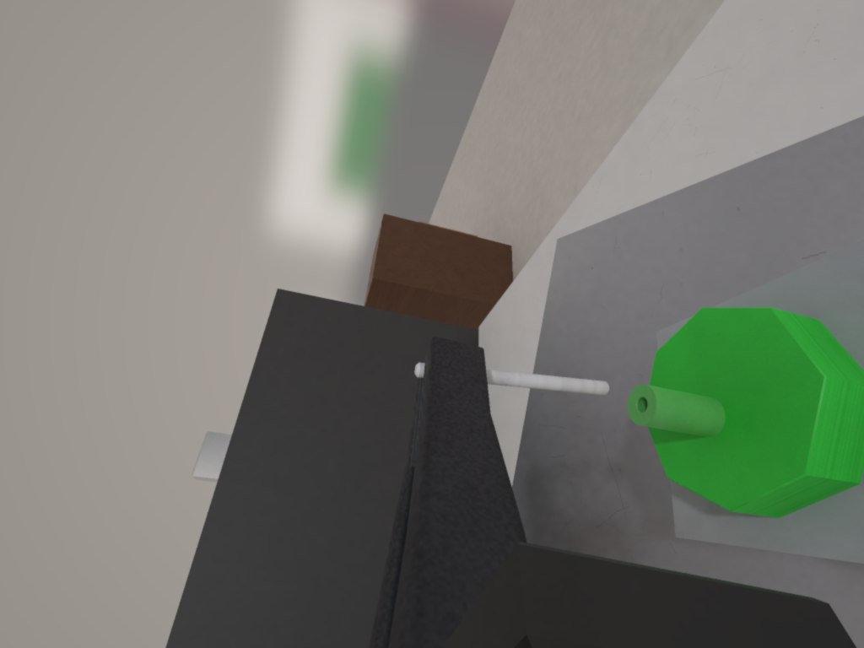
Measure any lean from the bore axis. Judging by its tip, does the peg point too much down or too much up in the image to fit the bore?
up
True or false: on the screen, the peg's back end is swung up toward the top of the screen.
False
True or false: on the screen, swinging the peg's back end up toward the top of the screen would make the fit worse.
False
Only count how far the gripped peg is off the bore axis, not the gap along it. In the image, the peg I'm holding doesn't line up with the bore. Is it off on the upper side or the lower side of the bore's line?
upper
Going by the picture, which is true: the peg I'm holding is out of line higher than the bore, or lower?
higher
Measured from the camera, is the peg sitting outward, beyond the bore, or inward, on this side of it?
Outward
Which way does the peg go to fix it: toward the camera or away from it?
Toward the camera, 3.9 mm.
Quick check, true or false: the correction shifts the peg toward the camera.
True
